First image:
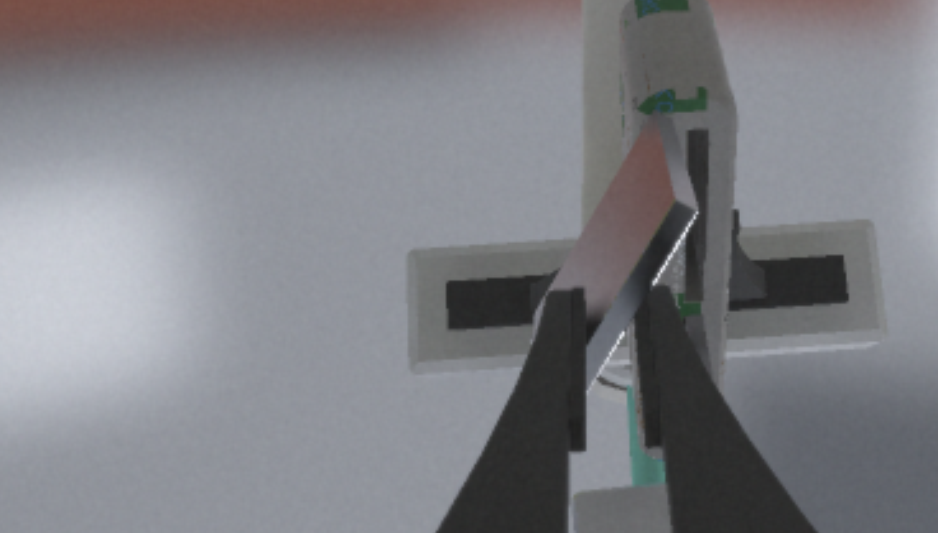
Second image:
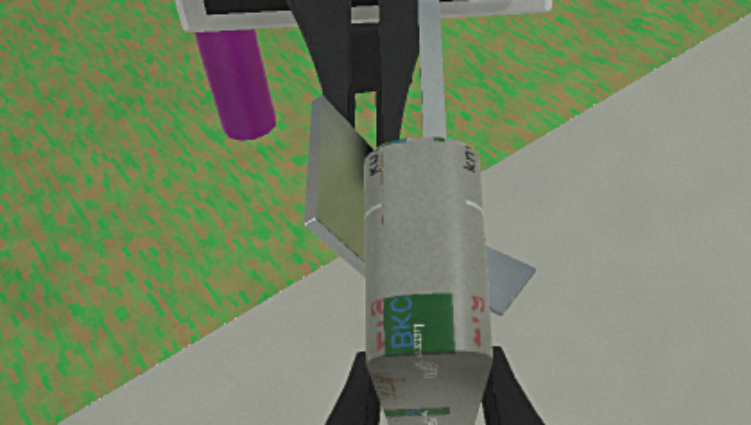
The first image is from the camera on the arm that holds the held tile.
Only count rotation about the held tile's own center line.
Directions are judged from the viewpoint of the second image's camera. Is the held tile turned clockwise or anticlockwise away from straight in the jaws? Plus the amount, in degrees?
32° anticlockwise
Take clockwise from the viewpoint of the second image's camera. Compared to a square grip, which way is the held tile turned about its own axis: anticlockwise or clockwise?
Anticlockwise
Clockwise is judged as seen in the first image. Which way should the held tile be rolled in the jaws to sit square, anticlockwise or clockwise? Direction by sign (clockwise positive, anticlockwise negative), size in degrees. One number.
-32
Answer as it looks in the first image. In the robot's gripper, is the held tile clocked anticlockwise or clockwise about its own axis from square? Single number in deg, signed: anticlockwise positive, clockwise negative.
-32
